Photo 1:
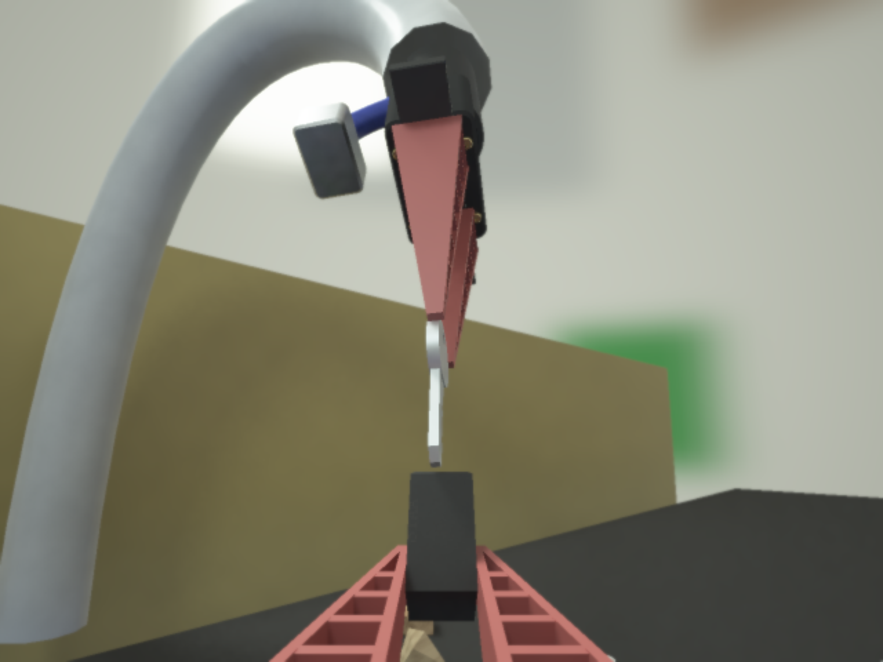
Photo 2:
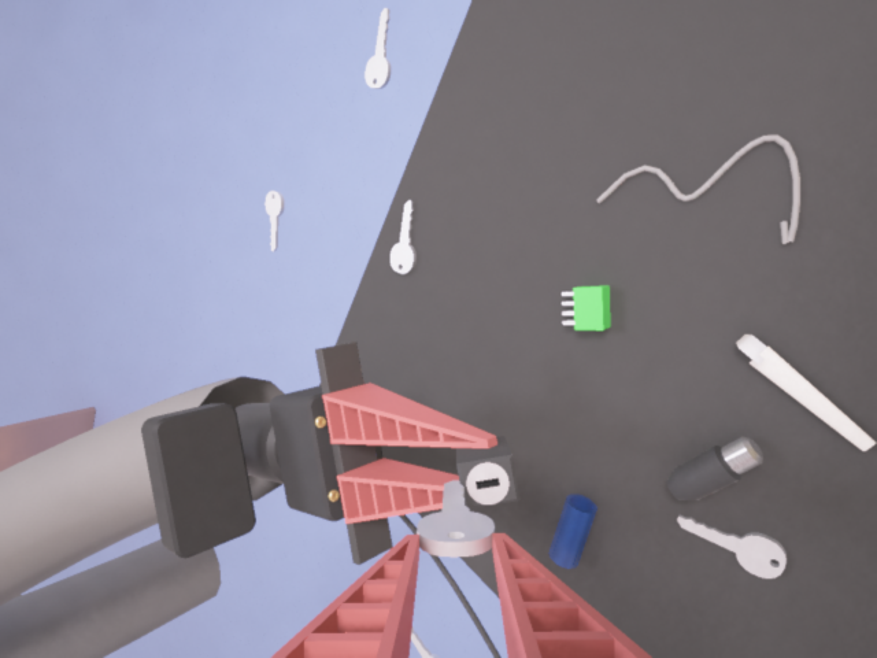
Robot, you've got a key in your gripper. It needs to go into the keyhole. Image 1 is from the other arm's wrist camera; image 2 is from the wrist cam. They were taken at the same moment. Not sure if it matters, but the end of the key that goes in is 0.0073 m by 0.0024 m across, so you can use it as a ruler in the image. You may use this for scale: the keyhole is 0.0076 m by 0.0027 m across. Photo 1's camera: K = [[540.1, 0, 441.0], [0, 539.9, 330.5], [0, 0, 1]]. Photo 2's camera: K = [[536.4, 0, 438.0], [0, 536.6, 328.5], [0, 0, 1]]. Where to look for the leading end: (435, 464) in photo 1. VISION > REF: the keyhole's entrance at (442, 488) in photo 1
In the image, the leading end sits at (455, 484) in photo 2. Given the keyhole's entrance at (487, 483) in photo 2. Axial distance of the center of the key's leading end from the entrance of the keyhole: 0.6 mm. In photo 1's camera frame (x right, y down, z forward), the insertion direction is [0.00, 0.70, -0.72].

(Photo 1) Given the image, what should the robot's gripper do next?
Twist the key 9° counterclockwise, as seen from its rear end. Move the key 1.6 mm right and 10.0 mm to the far side. Then slide it straight in.

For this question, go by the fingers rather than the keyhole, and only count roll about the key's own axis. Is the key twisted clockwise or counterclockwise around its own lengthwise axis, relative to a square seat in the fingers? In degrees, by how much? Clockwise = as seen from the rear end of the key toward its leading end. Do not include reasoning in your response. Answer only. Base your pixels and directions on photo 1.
0°
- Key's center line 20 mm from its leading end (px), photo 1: (436, 398)
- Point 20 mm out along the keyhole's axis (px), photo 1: (441, 423)
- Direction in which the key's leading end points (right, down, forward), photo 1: [-0.01, 0.70, -0.71]
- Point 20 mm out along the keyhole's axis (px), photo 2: (492, 506)
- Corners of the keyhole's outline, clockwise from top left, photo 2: (475, 481), (498, 477), (500, 485), (476, 489)
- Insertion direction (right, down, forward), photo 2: [0.03, -0.02, 1.00]
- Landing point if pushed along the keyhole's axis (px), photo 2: (455, 483)
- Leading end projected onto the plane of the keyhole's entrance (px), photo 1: (435, 466)
